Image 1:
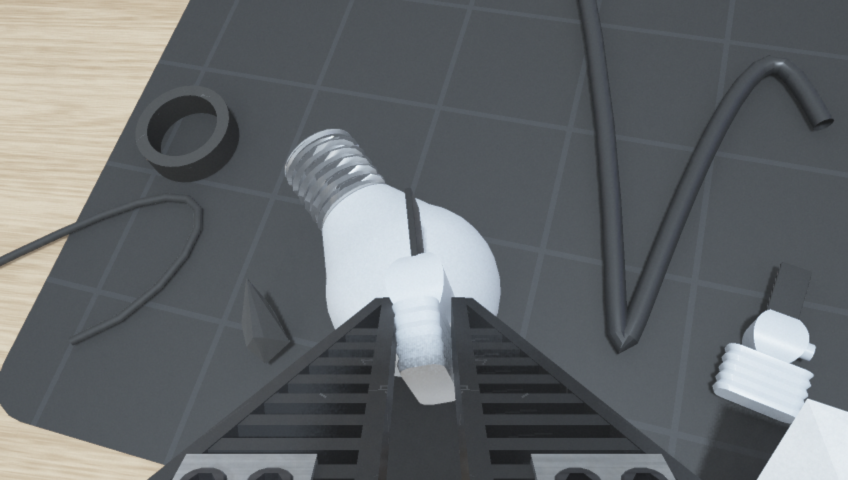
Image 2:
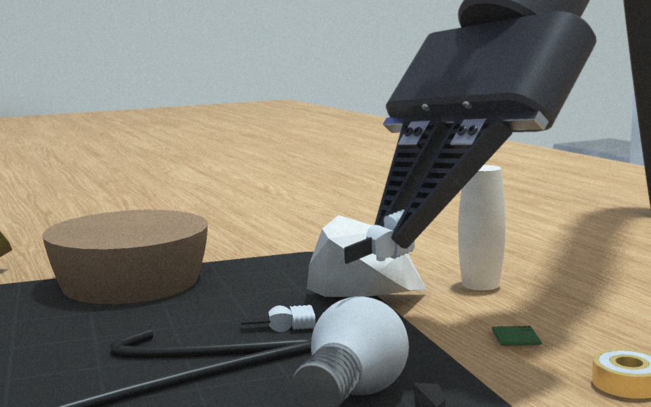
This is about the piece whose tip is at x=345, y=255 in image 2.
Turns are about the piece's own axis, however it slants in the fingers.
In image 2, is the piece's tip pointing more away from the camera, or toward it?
toward
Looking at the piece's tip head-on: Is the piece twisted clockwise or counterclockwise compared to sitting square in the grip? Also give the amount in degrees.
clockwise, 12°
